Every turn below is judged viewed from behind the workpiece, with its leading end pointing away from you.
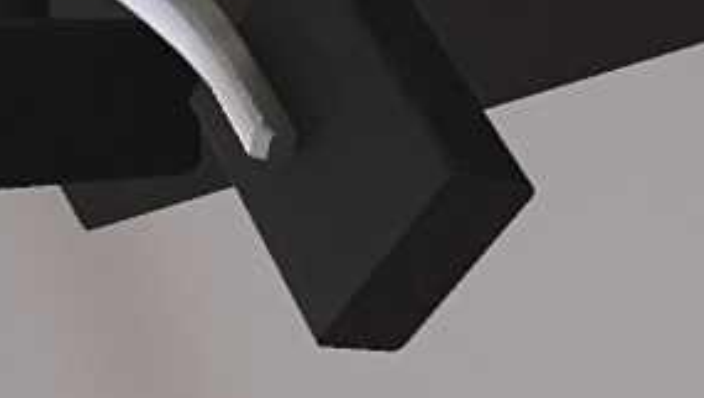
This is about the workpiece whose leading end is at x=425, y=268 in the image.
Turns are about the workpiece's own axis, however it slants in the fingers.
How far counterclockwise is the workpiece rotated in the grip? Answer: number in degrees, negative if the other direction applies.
+19.3
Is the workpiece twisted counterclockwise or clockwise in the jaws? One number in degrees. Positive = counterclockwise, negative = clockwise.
+19.3
